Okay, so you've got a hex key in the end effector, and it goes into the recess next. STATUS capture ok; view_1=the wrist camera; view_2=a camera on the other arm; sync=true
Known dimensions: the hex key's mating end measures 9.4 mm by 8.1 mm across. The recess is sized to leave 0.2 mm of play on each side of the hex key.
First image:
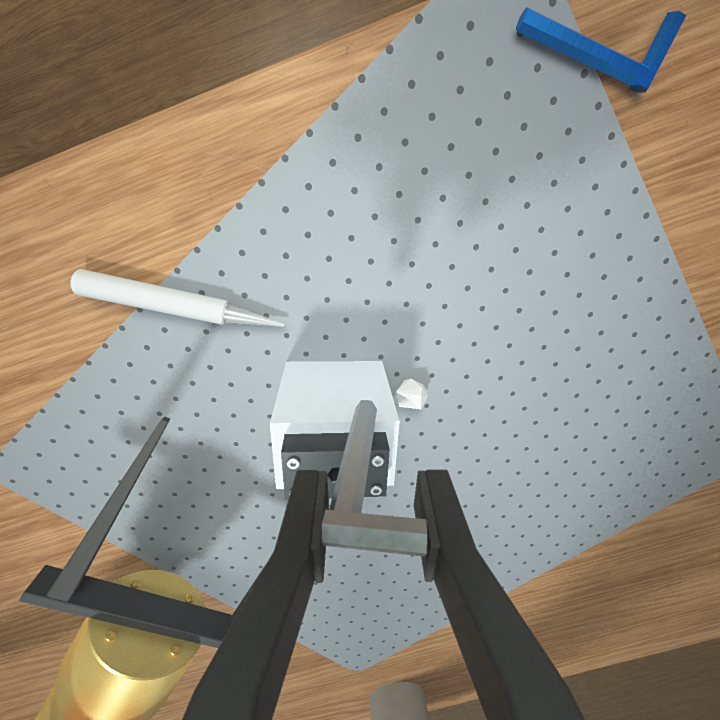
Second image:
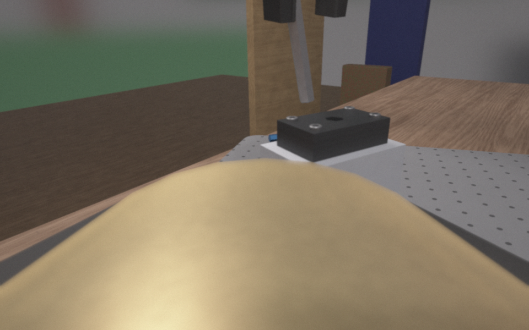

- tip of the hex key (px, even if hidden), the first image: [366, 407]
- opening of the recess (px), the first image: [337, 475]
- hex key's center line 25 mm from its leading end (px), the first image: [359, 442]
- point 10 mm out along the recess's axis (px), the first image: [337, 490]
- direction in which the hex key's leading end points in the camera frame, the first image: [0.12, -0.39, 0.91]
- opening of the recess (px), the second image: [334, 118]
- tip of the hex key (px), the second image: [307, 100]
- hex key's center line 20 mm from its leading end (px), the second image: [302, 68]
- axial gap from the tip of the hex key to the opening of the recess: 0.9 mm
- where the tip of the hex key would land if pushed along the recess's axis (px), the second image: [307, 102]
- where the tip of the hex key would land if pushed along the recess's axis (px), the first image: [366, 406]
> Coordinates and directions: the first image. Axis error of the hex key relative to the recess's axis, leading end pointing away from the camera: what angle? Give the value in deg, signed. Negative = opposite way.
3
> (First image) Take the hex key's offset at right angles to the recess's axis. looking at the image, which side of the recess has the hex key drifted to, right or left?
right
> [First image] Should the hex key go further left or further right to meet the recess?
left
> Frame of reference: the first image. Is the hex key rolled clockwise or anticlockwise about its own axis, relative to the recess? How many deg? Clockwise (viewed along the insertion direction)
anticlockwise, 2°
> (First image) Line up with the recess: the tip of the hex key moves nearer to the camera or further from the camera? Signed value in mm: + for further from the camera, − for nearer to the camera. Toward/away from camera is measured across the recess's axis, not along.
37.2
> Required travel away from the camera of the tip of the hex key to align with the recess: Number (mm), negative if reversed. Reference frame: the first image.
37.2
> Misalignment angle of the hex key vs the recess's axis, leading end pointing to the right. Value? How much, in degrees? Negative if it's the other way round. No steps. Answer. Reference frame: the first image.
11
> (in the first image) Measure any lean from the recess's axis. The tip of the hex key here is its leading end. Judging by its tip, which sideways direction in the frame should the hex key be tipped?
Left
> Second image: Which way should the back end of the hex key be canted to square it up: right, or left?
It should be canted right.
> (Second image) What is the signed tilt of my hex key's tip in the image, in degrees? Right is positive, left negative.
10°
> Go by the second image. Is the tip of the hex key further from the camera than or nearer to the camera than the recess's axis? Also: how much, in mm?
further, 37.2 mm
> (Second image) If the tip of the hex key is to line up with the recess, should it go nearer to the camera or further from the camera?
nearer
